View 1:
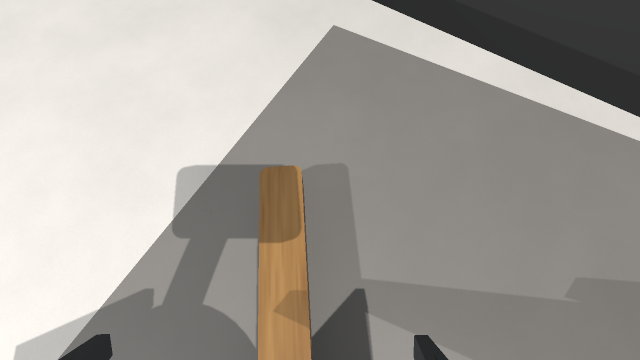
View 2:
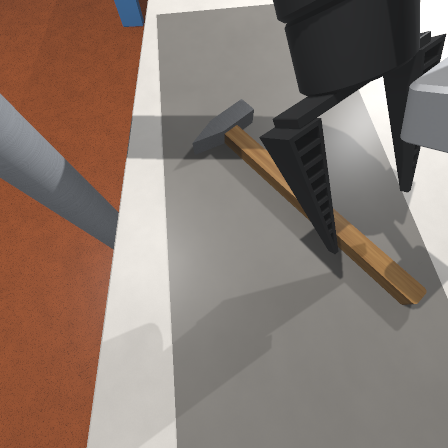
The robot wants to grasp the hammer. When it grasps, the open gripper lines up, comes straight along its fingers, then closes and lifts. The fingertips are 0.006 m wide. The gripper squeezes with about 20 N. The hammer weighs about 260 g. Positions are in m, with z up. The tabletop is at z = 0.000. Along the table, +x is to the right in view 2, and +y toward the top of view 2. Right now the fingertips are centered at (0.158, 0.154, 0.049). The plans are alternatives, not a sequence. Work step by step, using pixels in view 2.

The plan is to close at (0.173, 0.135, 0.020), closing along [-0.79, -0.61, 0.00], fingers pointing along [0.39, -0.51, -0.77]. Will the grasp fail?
Open fingertips: (342, 280) and (404, 225)
Their height above the table: 0.020 m
Way in: clear.
Between the pads: nothing. They close 0.003 m short of it.
Answer: Yes.

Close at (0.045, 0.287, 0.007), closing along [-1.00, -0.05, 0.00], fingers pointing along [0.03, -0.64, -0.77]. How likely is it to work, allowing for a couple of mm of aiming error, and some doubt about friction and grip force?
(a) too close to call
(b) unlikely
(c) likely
Open fingertips: (193, 128) and (265, 125)
Their height above the table: 0.007 m
Way in: clear.
The fingers overlap it by 0.020 m from their tips.
Width at the pads: 0.047 m
Once gripped, the pads press on it head-on.
Weight: about 260 g
Center of mass: (239, 137)
The pads can hold that.
Answer: c

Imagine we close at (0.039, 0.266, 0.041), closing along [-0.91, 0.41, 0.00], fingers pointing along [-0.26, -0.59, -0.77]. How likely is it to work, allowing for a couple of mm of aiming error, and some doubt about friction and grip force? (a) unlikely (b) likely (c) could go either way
Open fingertips: (186, 107) and (262, 133)
Their height above the table: 0.041 m
Way in: clear.
Between the pads: nothing. They close 0.023 m short of it.
Answer: a

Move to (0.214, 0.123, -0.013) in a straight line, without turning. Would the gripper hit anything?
Path of the gripper's tip: (371, 219) to (400, 271)
Height above the table: 0.049 m to -0.013 m
After 0.067 m, a finger hits the table at (361, 286).
Answer: Yes
